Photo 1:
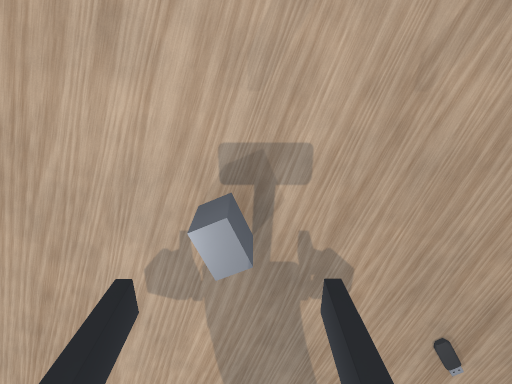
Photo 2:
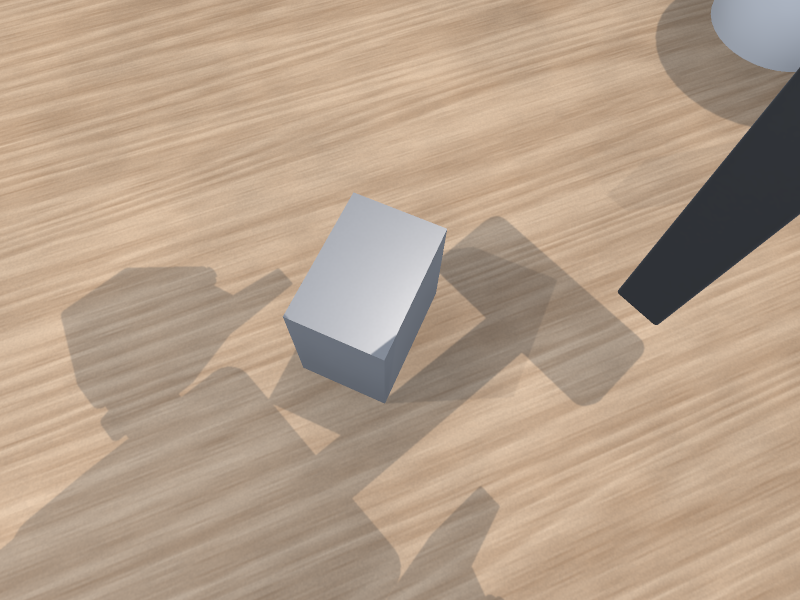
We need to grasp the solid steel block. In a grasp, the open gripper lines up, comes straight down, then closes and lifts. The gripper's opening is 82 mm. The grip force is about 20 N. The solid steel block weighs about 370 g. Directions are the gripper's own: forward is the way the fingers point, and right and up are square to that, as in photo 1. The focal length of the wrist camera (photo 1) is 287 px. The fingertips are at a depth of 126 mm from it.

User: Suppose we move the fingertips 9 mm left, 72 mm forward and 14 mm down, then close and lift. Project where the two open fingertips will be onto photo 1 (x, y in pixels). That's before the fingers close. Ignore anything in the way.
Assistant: (165, 237) and (284, 237)

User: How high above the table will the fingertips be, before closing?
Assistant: 29 mm

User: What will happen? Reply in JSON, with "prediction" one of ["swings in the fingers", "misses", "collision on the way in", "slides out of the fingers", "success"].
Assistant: {"prediction": "success"}

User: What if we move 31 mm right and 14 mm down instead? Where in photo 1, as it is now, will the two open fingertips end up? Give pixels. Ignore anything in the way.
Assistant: (208, 320) and (385, 319)

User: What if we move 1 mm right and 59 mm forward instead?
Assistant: (173, 229) and (303, 229)

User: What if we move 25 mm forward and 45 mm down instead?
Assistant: (164, 326) and (305, 325)
